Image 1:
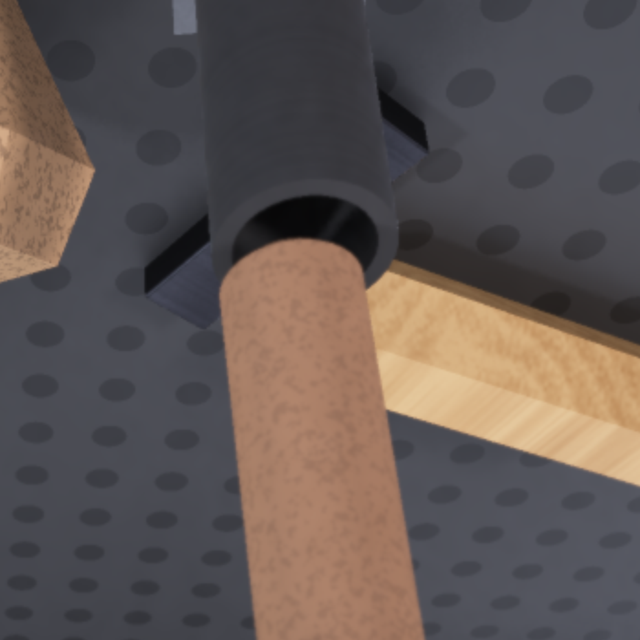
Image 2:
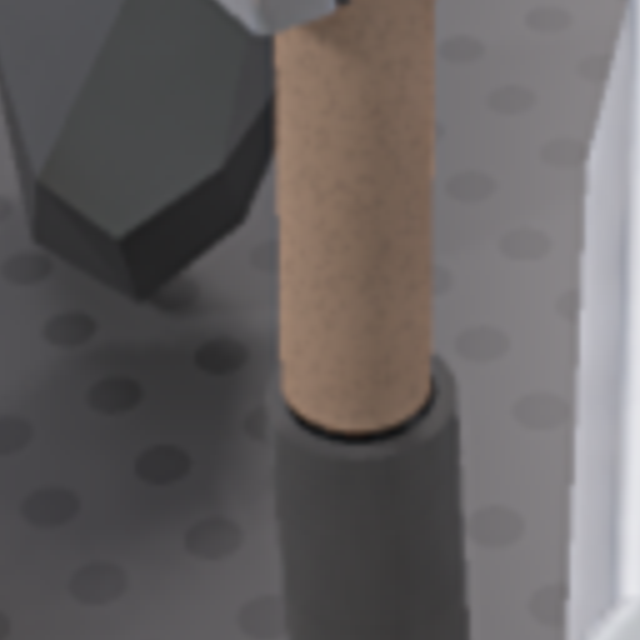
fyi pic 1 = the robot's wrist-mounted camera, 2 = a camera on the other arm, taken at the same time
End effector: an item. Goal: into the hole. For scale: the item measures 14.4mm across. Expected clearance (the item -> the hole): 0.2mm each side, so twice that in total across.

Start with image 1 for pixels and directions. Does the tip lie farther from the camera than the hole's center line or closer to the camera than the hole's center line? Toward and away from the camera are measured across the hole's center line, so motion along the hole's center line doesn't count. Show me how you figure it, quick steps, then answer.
Image 1: tip at (288, 273), hole at (304, 250)
Image 2: tip at (356, 395), hole at (361, 393)
Let g be the gap along the axis, d the offset away from image 1's camera, and s the offset to the right in image 1
s ≈ -1.8 mm
In image 1 it looks 2.1 mm out along the axis: 0.73 g + 0.69 d + 0.01 s = 2.1
In image 2 it looks -0.1 mm out along the axis: 0.76 g - 0.49 d + 0.43 s = -0.1
Solving: g = 1.7 mm, d = 1.3 mm
So: farther
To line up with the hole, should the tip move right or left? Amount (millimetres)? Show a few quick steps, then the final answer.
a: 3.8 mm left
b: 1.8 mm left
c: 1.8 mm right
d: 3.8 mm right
Tip at (288, 273), hole at (304, 250)
Gap along the axis ≈ 1.6 mm
Pushed straight in, it lands at (287, 261)
Its miss has a component of 18.0 px left
Scale that way ≈ 10.03 px/mm
Offset = 18.0 / 10.03 = 1.8 mm
So: c
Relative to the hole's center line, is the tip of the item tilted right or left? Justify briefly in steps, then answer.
Tip at (288, 273)
30 mm back along its center line: (324, 528)
If it were straight, that would be at (313, 521)
The difference has a component of 9.8 px right
At about 11.12 px/mm, that's 9.8 / 11.12 = 0.9 mm
Its back end leans asin(0.9 / 30) = 2° that way, so its tip points left
So: left
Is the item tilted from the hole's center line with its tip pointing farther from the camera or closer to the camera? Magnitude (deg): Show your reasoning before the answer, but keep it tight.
Tip at (288, 273)
30 mm back along its center line: (324, 528)
If it were straight, that would be at (313, 521)
The difference has a component of 8.7 px farther from the camera
At about 5.89 px/mm, that's 8.7 / 5.89 = 1.5 mm
Its back end leans asin(1.5 / 30) = 3° that way, so its tip points closer to the camera
So: closer, 3°
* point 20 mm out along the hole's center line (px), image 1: (321, 408)
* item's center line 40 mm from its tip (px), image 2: (355, 55)
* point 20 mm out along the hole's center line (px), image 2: (349, 229)
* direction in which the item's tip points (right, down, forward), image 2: [0.02, 0.87, 0.50]
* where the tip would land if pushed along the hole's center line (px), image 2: (357, 408)
